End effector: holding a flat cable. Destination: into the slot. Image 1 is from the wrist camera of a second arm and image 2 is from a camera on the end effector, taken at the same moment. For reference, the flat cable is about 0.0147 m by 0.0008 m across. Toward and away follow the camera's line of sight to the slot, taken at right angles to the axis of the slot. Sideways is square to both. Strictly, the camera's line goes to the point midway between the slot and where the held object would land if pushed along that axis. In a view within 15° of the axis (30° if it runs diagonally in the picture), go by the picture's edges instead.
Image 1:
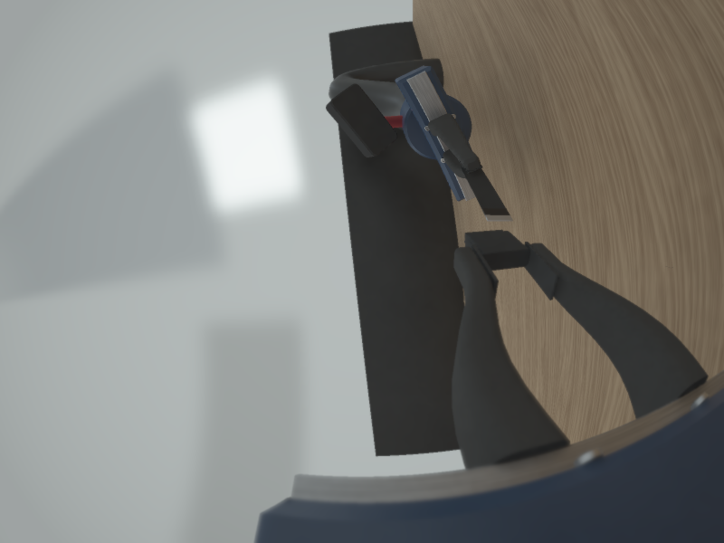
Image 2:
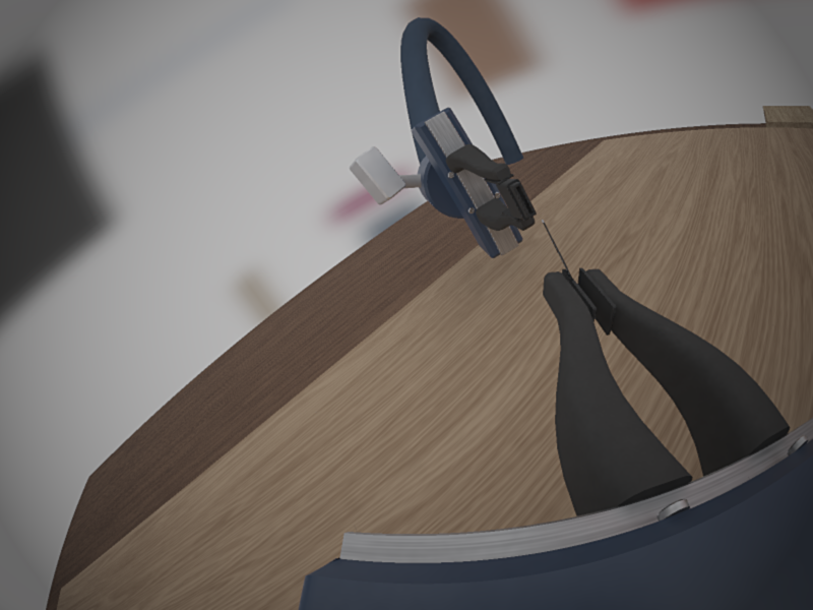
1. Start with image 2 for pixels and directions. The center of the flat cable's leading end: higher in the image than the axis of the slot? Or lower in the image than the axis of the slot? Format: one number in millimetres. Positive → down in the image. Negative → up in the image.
+12.2
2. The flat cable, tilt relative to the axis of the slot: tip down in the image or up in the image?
Up
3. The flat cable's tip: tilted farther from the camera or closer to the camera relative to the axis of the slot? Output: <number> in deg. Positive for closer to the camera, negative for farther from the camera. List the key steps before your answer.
Tip at (548, 232)
30 mm back along its center line: (561, 258)
If it were straight, that would be at (578, 244)
The difference has a component of 10.0 px closer to the camera
At about 2.07 px/mm, that's 10.0 / 2.07 = 4.8 mm
Its rear end leans asin(4.8 / 30) = 9° that way, so its tip points farther from the camera
Final answer: -9
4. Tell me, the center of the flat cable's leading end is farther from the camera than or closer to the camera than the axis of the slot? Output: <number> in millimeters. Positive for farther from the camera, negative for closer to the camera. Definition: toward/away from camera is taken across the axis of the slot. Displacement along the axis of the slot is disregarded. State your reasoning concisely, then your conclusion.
Image 2: tip at (548, 232), slot at (525, 200)
Image 1: tip at (500, 220), slot at (483, 235)
Let g be the gap along the axis, d the offset away from image 2's camera, and s the offset downward in image 2
s ≈ 12.2 mm
In image 2 it looks 13.7 mm out along the axis: 0.36 g + 0.93 d - 0.09 s = 13.7
In image 1 it looks -0.7 mm out along the axis: 0.56 g - 0.83 d - 0.02 s = -0.7
Solving: g = 14.5 mm, d = 10.3 mm
Final answer: +10.3
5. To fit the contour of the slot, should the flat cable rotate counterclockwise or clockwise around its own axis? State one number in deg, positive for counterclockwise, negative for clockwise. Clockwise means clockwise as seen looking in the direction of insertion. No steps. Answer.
-2
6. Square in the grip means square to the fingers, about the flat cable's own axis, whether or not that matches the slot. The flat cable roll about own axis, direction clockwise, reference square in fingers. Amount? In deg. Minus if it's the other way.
-28
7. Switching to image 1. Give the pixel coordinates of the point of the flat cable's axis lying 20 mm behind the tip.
(488, 198)
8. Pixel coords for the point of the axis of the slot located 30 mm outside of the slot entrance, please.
(461, 213)
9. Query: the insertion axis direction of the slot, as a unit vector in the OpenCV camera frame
[0.04, 0.49, -0.87]
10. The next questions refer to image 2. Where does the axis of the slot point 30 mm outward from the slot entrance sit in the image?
(549, 205)
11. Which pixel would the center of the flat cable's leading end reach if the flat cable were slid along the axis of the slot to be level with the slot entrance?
(537, 228)
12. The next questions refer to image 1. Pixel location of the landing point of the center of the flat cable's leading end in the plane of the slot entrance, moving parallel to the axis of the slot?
(513, 231)
